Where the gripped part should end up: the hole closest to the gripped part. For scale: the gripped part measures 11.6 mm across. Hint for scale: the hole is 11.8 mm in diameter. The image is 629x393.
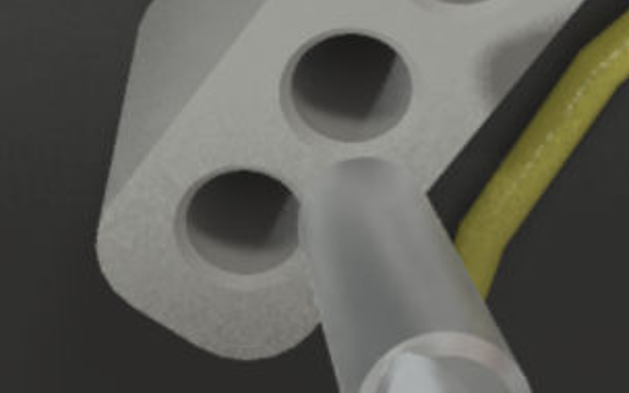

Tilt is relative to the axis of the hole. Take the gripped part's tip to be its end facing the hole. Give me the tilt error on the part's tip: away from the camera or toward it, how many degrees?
Away from the camera, 16.5°
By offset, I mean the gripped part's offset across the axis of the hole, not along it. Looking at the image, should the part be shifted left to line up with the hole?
Yes
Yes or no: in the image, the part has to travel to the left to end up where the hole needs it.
Yes
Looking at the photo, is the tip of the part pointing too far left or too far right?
It's pointing too far left.
